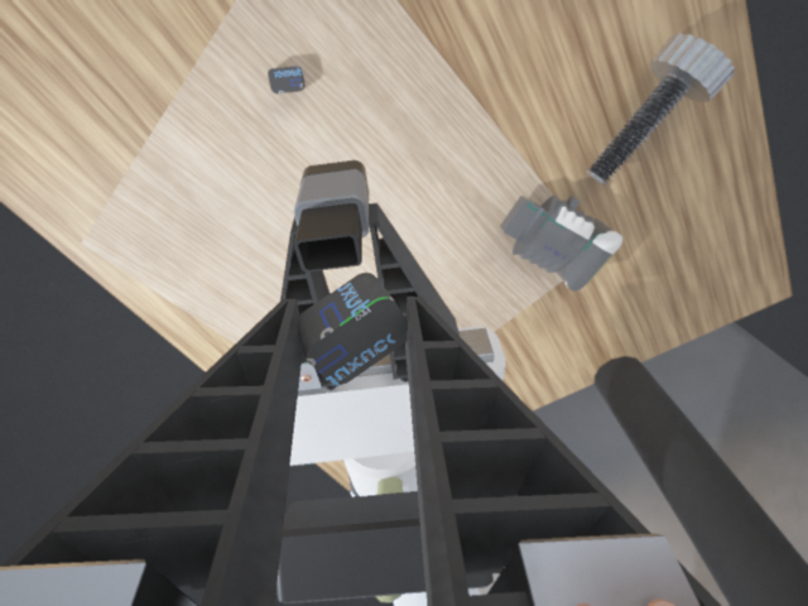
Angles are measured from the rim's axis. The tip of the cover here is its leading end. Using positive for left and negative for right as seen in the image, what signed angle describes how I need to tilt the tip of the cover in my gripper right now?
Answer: -19°
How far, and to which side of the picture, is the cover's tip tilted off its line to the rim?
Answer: 19° to the left
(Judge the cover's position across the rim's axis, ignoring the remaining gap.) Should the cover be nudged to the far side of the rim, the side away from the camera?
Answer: Yes
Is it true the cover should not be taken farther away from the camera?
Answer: No
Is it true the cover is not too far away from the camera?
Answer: Yes
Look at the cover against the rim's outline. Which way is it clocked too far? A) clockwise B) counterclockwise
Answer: B
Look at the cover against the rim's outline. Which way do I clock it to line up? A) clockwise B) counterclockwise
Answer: A
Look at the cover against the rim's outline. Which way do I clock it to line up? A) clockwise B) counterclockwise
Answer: A
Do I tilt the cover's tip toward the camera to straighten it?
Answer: Yes.
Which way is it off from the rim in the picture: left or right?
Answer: Right
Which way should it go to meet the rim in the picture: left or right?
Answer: Left
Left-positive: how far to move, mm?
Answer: 5.7 mm
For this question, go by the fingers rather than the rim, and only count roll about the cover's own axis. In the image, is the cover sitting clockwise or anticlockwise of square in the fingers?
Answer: anticlockwise
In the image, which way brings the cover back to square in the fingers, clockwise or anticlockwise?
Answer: clockwise
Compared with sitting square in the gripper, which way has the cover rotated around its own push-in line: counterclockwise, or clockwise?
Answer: It has rotated counterclockwise, by 28 degrees.
